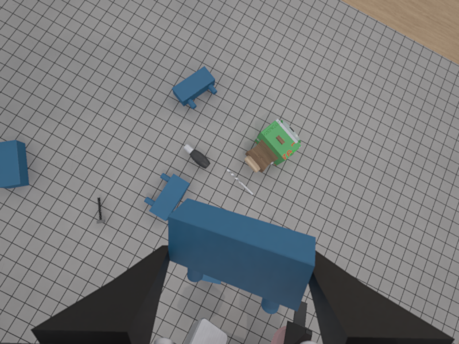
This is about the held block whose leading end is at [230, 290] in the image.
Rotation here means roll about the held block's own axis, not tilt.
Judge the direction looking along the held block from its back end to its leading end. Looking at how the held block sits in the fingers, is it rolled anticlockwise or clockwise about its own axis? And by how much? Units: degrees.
19.0° clockwise

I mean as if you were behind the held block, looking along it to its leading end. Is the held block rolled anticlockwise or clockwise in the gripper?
clockwise

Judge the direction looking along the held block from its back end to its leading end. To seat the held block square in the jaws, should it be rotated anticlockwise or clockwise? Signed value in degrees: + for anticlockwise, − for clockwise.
19.0
